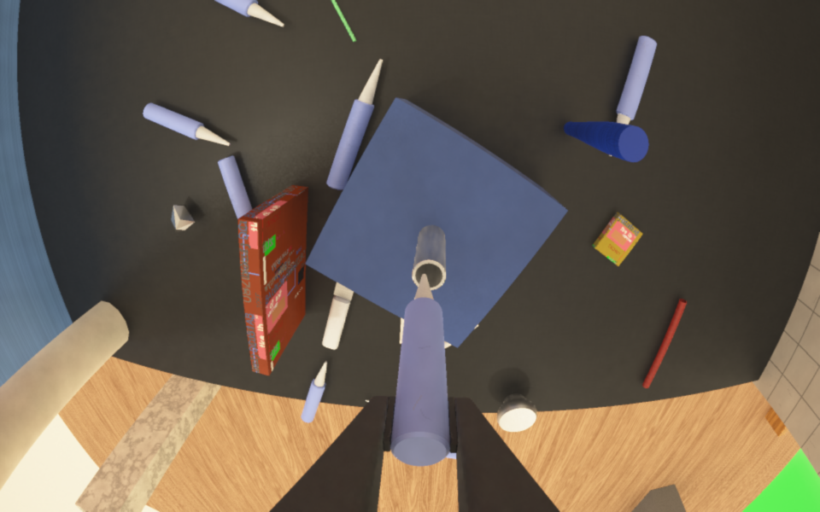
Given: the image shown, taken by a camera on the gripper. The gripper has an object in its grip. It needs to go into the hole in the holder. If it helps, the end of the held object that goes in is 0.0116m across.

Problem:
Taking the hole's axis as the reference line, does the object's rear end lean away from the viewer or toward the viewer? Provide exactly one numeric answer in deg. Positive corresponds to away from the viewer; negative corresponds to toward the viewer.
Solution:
-1
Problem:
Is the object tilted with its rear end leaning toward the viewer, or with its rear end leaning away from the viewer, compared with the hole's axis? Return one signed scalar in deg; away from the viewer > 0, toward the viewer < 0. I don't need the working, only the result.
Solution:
-1
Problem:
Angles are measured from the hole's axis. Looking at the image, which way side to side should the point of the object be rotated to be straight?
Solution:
Right
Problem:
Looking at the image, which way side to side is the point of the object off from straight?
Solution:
Left
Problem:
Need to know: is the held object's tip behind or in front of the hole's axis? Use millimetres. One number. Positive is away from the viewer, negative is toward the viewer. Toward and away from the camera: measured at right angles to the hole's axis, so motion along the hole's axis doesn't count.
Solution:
0
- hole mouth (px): (428, 275)
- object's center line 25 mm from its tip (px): (423, 299)
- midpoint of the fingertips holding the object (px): (421, 401)
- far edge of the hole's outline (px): (427, 287)
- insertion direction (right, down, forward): [0.10, -0.40, 0.91]
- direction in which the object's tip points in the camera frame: [0.06, -0.38, 0.92]
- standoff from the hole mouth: 0 mm
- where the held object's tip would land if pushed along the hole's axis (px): (424, 275)
